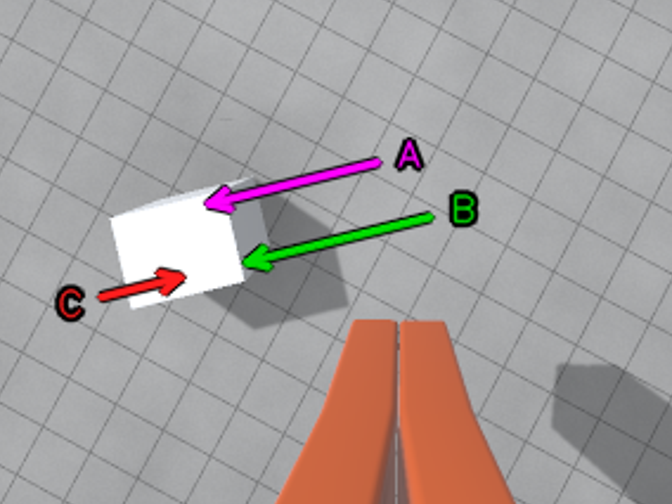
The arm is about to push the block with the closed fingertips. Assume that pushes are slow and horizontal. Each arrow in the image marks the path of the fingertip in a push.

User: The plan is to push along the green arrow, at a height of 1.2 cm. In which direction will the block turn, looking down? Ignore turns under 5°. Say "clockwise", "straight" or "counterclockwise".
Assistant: clockwise
